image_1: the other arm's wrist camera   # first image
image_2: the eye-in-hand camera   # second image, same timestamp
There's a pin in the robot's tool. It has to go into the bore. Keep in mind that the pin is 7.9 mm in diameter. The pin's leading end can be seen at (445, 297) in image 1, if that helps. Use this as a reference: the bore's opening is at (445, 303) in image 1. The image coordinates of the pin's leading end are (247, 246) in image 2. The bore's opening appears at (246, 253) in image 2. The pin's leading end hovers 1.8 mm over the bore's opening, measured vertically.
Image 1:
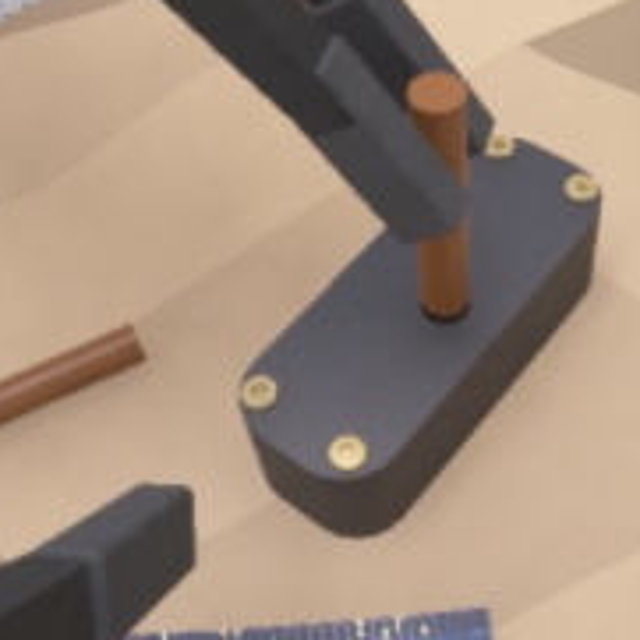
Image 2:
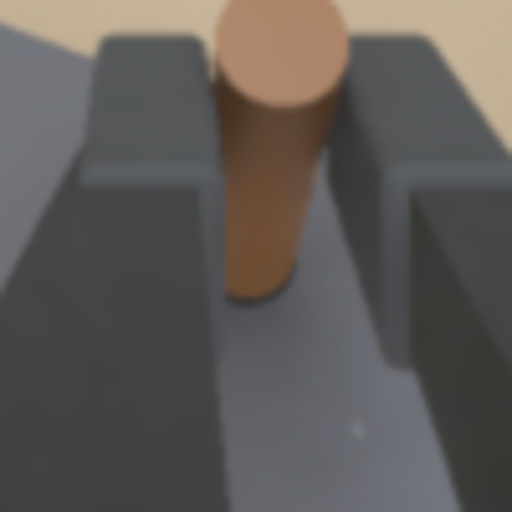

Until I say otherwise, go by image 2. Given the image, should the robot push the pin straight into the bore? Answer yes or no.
Yes. It's lined up and straight, so push it straight in.
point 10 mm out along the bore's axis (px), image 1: (443, 266)
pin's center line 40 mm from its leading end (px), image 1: (438, 122)
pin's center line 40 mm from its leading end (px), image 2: (276, 73)
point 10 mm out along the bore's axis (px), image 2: (252, 219)
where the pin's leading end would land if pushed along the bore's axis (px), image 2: (246, 252)
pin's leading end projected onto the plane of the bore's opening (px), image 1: (445, 303)
